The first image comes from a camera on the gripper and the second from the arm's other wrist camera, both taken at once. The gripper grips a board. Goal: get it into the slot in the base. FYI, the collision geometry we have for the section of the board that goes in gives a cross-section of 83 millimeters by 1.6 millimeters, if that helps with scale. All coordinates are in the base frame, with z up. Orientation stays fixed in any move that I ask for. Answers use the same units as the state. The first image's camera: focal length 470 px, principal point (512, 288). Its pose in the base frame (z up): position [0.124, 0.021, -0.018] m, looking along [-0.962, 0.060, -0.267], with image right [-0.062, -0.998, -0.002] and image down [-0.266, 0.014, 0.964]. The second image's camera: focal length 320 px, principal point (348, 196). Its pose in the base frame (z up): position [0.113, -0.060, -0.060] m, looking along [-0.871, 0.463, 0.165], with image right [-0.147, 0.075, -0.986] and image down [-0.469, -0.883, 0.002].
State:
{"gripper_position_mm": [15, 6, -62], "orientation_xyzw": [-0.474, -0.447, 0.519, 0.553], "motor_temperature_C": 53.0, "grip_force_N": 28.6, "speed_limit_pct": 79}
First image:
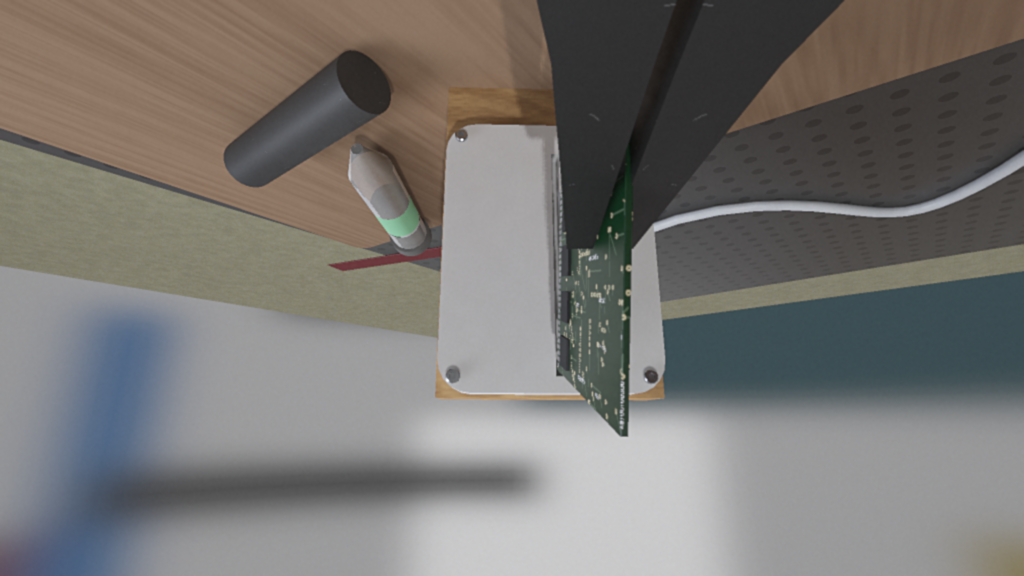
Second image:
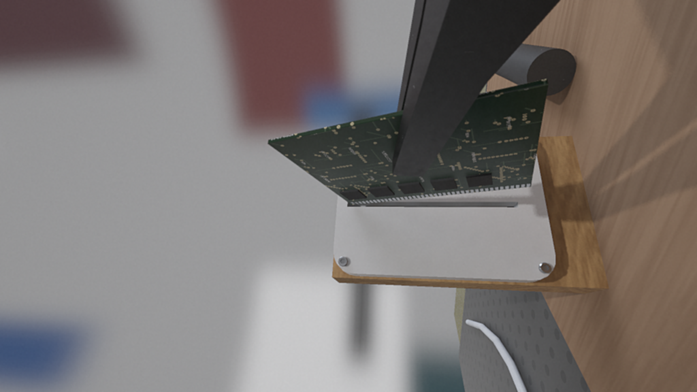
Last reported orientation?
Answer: [-0.474, -0.447, 0.519, 0.553]
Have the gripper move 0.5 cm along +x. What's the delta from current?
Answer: [5, 0, 0]
